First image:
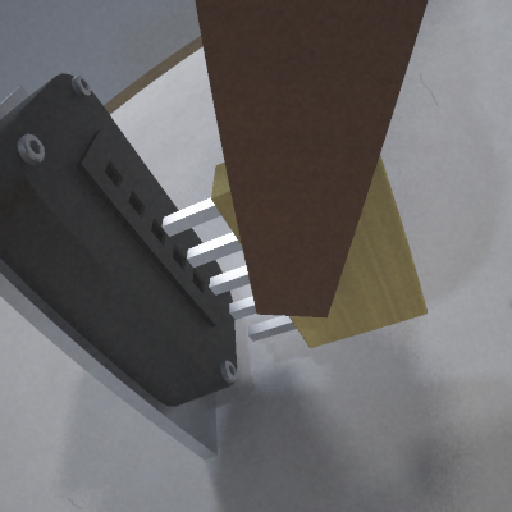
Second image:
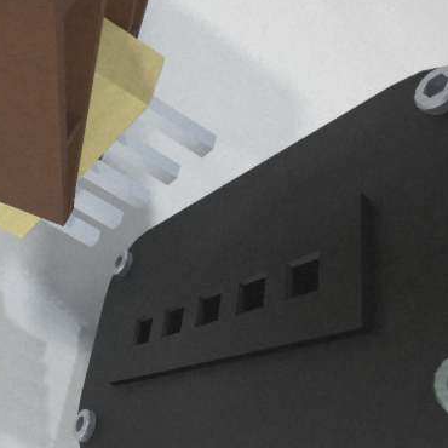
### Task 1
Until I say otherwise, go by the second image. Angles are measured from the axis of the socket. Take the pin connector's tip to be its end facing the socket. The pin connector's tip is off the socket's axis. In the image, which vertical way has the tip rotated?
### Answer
Down
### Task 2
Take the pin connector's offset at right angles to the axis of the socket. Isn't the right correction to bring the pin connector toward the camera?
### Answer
Yes
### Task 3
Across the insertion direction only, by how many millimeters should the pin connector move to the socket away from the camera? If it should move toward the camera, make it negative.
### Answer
-14.4 mm
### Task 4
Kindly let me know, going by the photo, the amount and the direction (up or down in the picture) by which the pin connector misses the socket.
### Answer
Up, 9.6 mm
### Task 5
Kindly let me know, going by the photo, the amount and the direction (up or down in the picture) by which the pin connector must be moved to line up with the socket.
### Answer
Down, 9.6 mm
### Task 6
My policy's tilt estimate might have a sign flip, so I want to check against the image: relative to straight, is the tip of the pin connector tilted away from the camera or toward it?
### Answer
The tip is tilted toward the camera.
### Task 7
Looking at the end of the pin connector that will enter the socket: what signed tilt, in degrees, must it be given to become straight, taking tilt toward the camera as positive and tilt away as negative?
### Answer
-5°
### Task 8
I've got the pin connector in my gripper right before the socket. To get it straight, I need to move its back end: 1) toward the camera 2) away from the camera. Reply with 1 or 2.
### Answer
1
